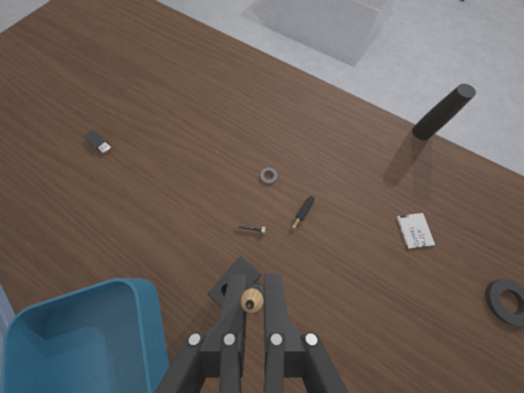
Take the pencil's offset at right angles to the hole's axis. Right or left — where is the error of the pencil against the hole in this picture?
Right
